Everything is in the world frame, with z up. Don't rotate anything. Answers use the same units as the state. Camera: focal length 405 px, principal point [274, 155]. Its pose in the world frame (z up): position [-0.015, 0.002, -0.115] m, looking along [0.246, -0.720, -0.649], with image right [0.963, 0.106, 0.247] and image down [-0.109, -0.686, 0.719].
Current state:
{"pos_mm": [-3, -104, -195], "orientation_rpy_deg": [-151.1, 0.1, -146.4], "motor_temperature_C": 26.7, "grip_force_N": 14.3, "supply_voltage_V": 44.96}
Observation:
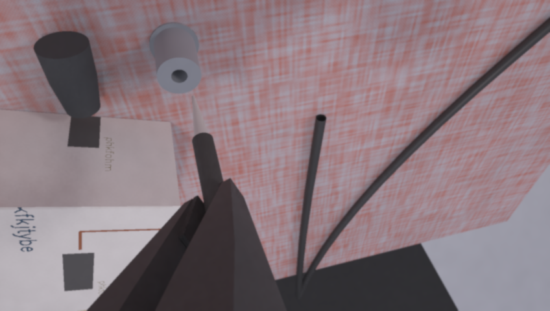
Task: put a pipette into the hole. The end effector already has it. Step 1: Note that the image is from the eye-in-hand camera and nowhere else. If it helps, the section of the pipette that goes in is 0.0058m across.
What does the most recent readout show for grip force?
14.3 N
